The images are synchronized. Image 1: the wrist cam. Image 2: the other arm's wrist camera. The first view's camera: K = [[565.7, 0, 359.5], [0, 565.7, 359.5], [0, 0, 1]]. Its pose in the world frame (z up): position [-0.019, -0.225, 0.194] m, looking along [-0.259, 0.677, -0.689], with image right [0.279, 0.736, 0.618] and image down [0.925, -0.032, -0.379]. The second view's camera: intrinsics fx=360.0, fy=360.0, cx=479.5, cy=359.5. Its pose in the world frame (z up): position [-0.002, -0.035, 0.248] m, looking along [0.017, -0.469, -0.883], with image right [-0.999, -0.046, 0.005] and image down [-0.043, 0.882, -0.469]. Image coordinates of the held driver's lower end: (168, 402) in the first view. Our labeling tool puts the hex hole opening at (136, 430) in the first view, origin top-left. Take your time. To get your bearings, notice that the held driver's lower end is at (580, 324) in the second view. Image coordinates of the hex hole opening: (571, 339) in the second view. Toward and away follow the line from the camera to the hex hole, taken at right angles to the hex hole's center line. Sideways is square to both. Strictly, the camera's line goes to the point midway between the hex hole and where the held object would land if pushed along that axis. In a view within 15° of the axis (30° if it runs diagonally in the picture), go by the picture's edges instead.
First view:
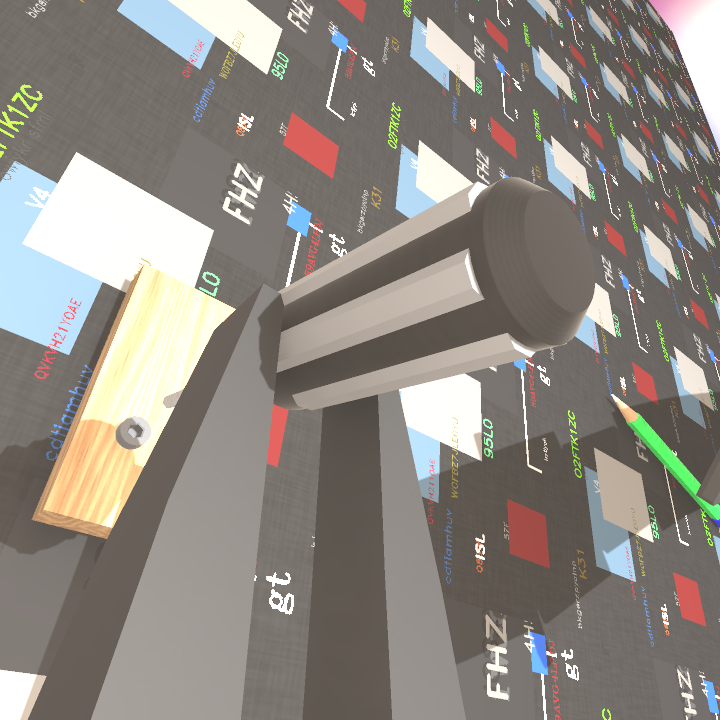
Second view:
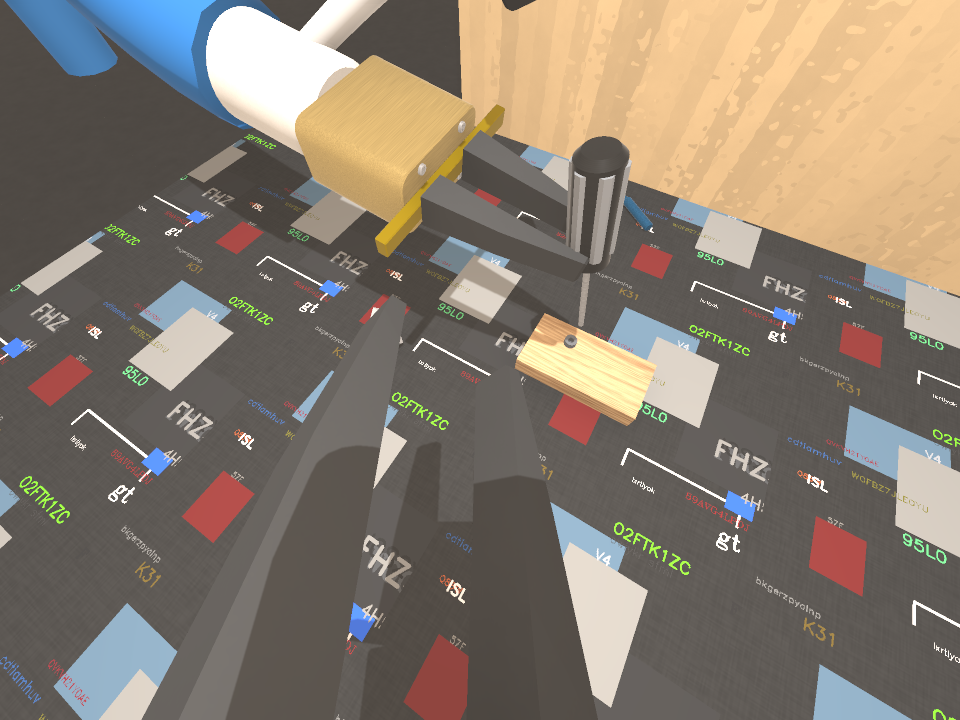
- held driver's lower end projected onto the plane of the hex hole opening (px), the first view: (140, 426)
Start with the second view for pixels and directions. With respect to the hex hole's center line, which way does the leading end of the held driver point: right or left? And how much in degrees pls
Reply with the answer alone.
right, 10°
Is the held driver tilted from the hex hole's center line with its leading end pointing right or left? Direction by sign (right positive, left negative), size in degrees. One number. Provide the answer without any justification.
10
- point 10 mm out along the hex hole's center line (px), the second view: (574, 332)
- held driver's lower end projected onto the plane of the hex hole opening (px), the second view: (573, 341)
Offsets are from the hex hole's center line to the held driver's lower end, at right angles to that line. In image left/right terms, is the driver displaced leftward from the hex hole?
No
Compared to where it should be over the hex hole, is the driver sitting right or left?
right
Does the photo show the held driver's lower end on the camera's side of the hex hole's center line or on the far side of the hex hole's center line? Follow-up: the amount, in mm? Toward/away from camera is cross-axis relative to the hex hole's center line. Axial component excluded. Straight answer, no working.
camera's side, 0.8 mm
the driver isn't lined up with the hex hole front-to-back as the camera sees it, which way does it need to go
back, away from the camera
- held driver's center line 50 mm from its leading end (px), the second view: (587, 268)
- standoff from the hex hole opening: 20.9 mm
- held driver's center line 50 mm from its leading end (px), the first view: (270, 363)
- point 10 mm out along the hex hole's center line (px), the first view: (148, 419)
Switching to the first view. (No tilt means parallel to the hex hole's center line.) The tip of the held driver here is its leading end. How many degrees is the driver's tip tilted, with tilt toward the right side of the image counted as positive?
-3°
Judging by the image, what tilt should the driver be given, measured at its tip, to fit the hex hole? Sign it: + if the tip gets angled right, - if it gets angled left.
3°
